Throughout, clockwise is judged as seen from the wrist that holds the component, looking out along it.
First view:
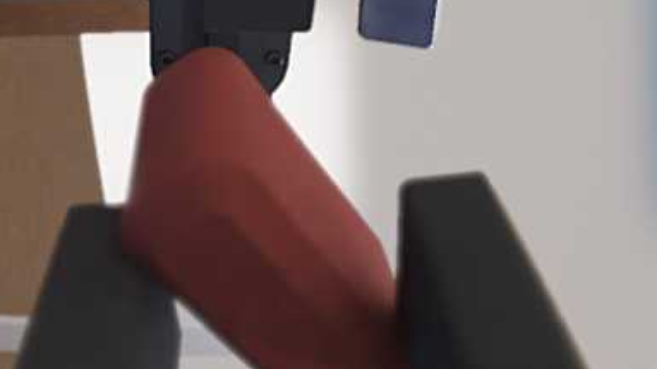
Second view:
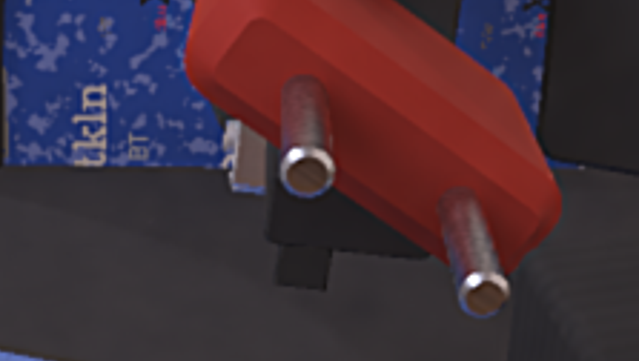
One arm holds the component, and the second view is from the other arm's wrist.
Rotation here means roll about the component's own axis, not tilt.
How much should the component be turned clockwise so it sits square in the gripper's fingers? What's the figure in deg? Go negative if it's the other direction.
30
